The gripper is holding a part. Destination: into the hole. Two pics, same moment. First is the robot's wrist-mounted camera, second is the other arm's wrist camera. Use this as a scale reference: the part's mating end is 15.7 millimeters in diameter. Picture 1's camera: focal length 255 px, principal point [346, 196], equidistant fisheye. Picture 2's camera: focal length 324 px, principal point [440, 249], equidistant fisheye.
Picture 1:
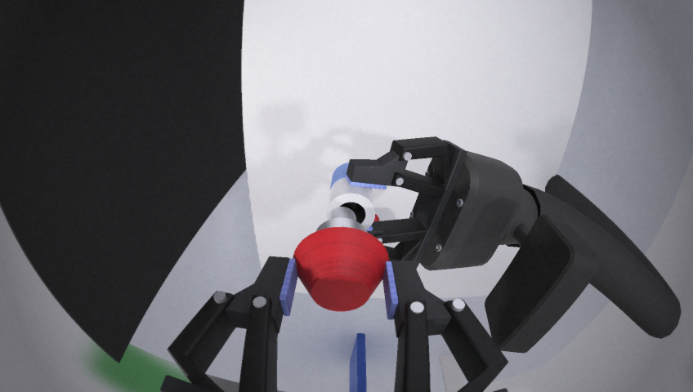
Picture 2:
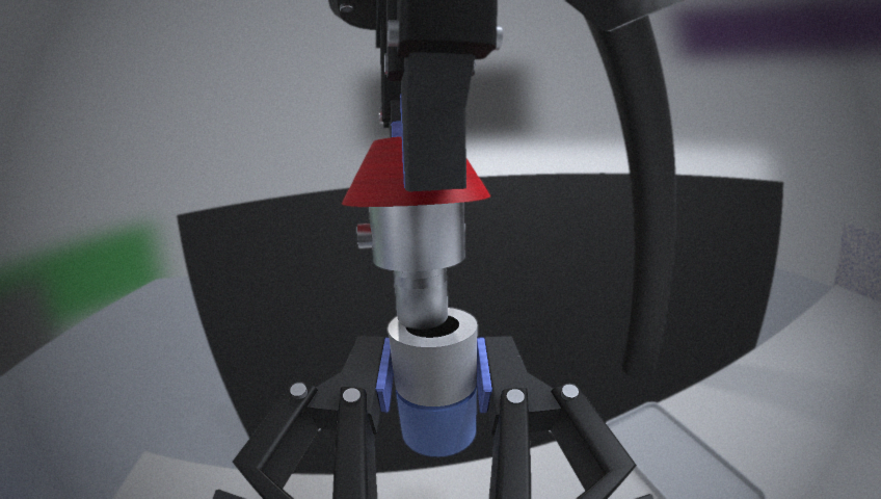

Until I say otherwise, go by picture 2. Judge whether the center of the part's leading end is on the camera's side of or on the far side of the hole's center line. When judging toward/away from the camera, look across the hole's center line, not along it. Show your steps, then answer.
Picture 2: tip at [422, 317], hole at [432, 324]
Picture 1: tip at [341, 218], hole at [350, 214]
Let g be the gap along the axis, d the offset away from picture 2's camera, and s the offset to the right in picture 2
s ≈ -2.8 mm
In picture 2 it looks 2.3 mm out along the axis: 0.89 g + 0.45 d + 0.01 s = 2.3
In picture 1 it looks -5.0 mm across the axis (right is positive): -0.99 d + 0.17 s = -5.0
Solving: g = 0.3 mm, d = 4.6 mm
Answer: Far side

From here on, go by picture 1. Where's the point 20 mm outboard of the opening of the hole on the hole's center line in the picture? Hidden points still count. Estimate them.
[350, 237]

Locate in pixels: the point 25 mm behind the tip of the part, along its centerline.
[341, 248]

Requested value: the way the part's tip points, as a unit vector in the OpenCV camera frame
[-0.01, -0.48, 0.88]

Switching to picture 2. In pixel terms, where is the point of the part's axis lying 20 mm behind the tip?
[419, 255]

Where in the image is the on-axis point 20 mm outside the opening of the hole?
[428, 259]

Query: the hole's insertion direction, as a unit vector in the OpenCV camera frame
[0.04, 0.97, 0.23]

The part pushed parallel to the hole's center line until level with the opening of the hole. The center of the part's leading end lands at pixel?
[422, 318]

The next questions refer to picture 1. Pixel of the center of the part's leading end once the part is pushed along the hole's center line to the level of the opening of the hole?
[341, 217]

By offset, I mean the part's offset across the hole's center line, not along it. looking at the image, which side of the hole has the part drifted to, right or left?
left

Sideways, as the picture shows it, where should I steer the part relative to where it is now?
Further right
